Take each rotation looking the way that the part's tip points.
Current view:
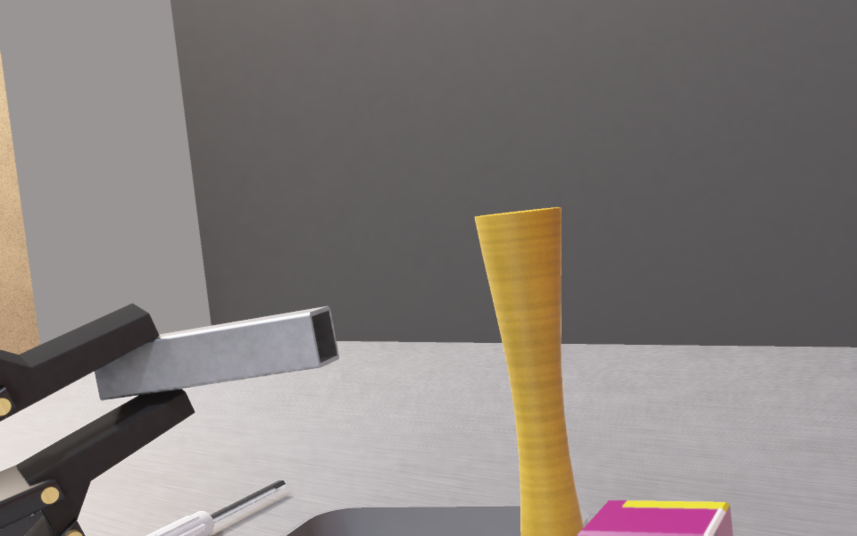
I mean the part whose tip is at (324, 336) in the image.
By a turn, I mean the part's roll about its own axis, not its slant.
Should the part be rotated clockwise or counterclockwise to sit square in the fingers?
clockwise
